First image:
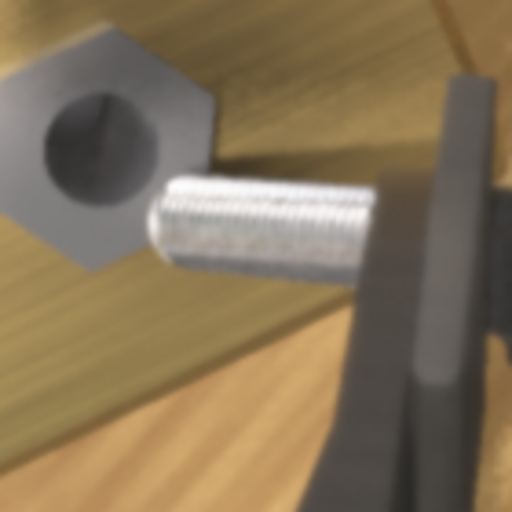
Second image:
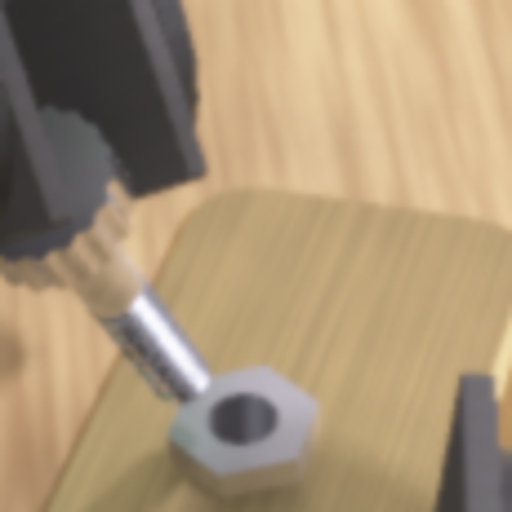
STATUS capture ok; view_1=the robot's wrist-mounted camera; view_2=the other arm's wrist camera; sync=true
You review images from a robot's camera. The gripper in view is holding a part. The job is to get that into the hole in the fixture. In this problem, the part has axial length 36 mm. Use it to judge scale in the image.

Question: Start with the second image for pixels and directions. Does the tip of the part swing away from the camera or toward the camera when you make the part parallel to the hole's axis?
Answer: toward
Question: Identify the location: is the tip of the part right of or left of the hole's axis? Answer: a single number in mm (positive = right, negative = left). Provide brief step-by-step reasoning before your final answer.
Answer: Tip at x=182, y=378, hole at x=242, y=419
Gap along the axis ≈ 6.0 mm
Pushed straight in, it lands at x=188, y=427
Its miss has a component of 54.7 px left
Scale that way ≈ 11.79 px/mm
Offset = 54.7 / 11.79 = 4.6 mm
Final answer: -4.6
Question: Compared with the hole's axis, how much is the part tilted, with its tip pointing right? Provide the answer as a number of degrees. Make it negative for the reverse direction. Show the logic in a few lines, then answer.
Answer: Tip at x=182, y=378
20 mm back along its center line: x=106, y=281
If it were straight, that would be at x=158, y=196
The difference has a component of 60.2 px left
At about 13.21 px/mm, that's 60.2 / 13.21 = 4.6 mm
Its back end leans asin(4.6 / 20) = 13° that way, so its tip points right
Final answer: +13
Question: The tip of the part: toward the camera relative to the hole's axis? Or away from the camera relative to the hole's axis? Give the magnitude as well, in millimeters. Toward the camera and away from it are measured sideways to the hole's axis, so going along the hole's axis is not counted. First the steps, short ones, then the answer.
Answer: Tip at x=182, y=378, hole at x=242, y=419
Gap along the axis ≈ 6.0 mm
Pushed straight in, it lands at x=188, y=427
Its miss has a component of 2.4 px toward the camera
Scale that way ≈ 8.43 px/mm
Offset = 2.4 / 8.43 = 0.3 mm
Final answer: toward, 0.3 mm
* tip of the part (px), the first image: x=187, y=222
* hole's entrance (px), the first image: x=101, y=150
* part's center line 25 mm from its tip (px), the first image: x=487, y=248
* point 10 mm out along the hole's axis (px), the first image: x=129, y=180
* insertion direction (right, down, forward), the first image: [-0.31, -0.17, 0.93]
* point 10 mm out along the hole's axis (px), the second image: x=233, y=335
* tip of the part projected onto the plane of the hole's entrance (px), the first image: x=169, y=203
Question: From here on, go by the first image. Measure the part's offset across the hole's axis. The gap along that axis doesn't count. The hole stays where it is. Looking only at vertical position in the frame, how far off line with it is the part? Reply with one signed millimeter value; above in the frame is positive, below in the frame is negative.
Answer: -3.1 mm
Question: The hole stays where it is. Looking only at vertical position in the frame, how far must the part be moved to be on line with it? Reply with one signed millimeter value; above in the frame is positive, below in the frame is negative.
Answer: +3.1 mm
